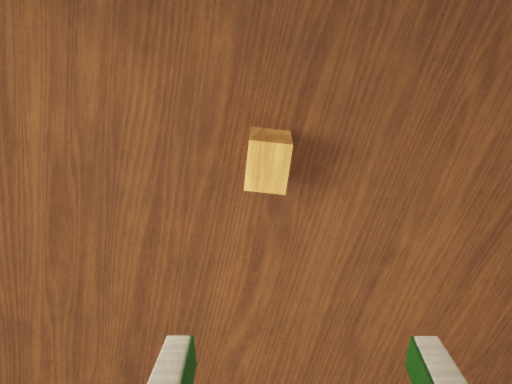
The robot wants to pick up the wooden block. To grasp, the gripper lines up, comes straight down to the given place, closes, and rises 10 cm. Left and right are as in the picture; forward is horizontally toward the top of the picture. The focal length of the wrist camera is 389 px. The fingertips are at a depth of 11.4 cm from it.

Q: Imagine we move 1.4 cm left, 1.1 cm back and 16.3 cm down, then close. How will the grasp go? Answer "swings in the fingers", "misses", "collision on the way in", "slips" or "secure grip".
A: secure grip
